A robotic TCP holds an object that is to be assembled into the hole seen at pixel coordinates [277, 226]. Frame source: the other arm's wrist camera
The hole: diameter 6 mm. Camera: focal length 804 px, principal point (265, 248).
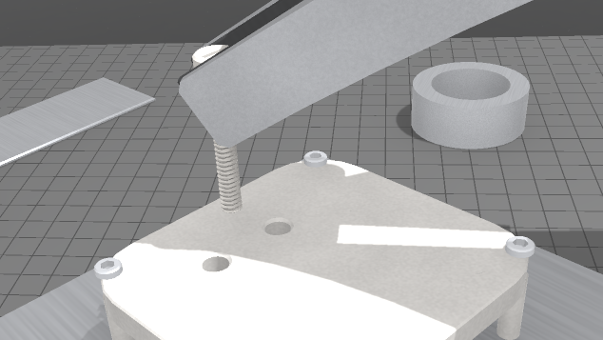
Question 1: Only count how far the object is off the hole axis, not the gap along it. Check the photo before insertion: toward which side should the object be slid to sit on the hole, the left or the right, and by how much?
The right, 10 mm
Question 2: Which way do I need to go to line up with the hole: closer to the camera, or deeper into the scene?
Closer to the camera.
